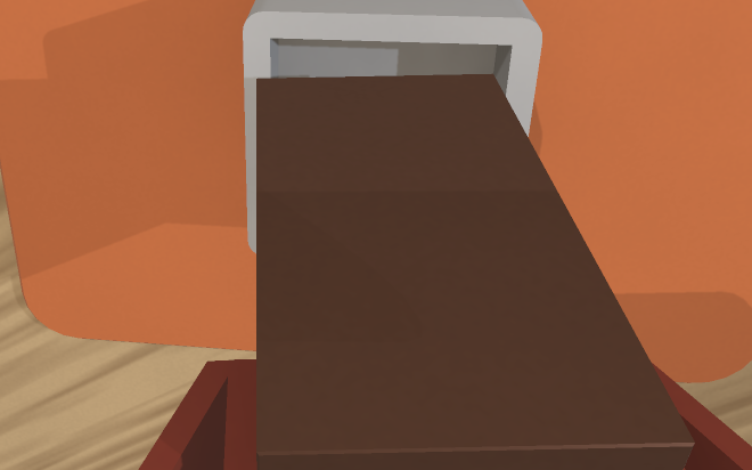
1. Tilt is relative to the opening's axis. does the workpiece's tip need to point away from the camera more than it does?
yes
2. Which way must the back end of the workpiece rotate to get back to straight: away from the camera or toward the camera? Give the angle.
Toward the camera, 7°
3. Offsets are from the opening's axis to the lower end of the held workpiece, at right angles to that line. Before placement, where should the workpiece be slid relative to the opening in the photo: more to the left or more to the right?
It should be slid more to the right.
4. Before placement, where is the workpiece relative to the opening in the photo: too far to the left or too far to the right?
It's too far to the left.
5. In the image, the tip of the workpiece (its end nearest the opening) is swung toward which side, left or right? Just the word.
left
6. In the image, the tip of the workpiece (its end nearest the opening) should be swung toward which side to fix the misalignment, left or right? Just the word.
right
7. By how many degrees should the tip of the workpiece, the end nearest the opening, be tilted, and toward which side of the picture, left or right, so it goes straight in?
7° to the right
